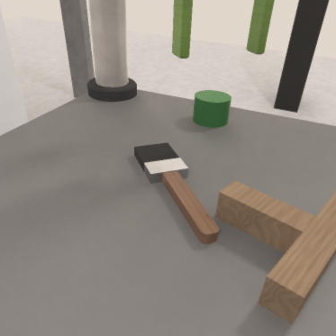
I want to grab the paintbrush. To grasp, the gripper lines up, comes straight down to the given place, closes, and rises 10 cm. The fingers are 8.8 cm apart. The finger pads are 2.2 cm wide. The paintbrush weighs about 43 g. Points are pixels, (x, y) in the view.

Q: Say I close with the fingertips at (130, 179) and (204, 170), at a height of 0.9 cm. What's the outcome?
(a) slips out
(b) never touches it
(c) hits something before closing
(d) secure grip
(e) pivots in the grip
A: d
